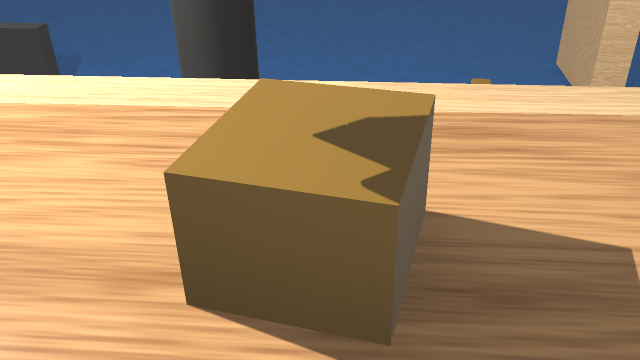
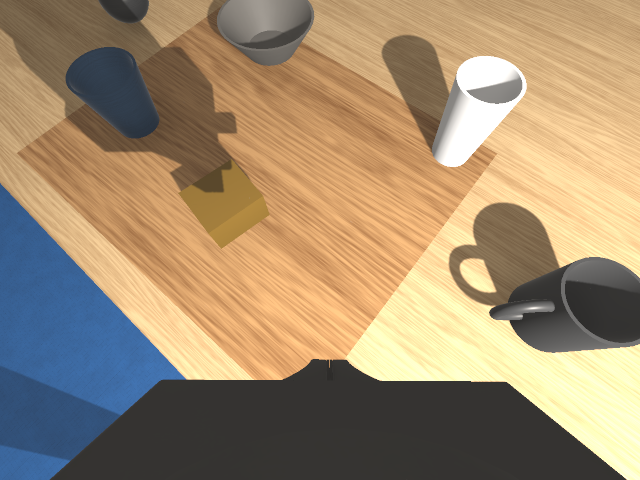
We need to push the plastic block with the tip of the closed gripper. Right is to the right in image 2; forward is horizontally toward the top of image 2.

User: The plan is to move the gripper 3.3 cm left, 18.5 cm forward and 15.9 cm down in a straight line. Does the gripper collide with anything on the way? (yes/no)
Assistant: no
